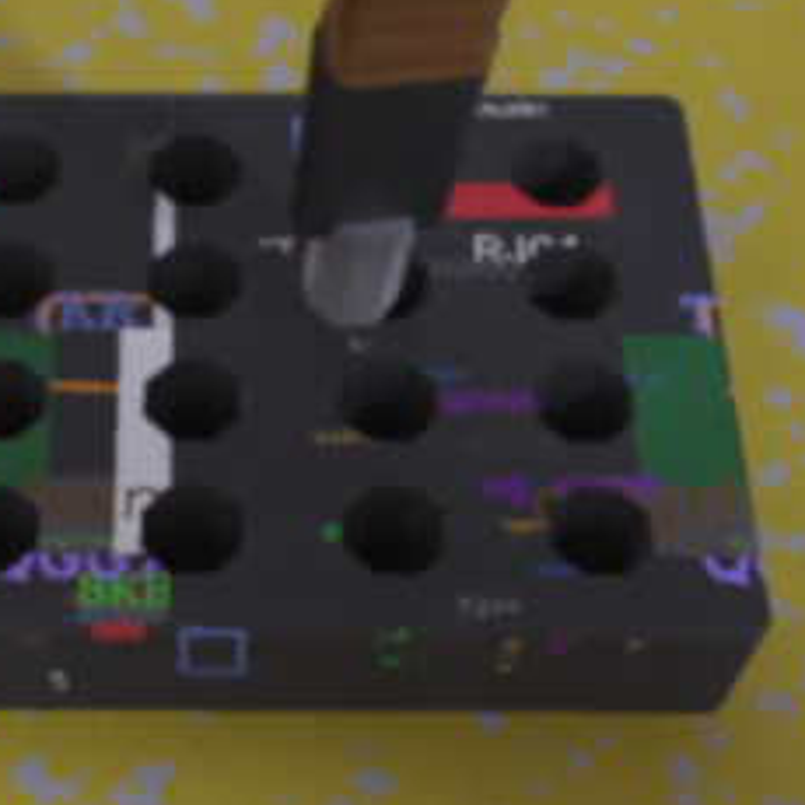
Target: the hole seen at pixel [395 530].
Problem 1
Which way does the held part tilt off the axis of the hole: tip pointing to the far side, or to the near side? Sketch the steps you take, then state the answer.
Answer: If it were straight, the held part would be seen about 40° from end-on
It's seen about 28° from end-on
Its top leans 40 - 28 = 12° to the near side, so its tip points to the far side
Answer: Far side

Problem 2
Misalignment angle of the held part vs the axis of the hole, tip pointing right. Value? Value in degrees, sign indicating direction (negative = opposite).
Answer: -3

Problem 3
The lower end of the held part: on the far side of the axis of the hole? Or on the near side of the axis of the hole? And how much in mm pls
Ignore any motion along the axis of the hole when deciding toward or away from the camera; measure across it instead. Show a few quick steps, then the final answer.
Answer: Tip at (349, 288), hole at (395, 530)
Gap along the axis ≈ 8.9 mm
Pushed straight in, it lands at (344, 330)
Its miss has a component of 190.4 px to the far side
Scale that way ≈ 6.22 px/mm
Offset = 190.4 / 6.22 = 30.6 mm
Answer: 30.6 mm to the far side

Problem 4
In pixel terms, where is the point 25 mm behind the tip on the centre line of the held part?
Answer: (371, 189)

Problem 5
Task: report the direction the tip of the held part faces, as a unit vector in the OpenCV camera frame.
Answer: [-0.02, 0.28, 0.96]

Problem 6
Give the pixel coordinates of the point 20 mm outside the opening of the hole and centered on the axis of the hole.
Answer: (412, 440)

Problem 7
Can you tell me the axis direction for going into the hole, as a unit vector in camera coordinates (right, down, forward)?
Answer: [0.00, 0.48, 0.88]

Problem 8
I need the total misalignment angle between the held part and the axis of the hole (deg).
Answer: 12
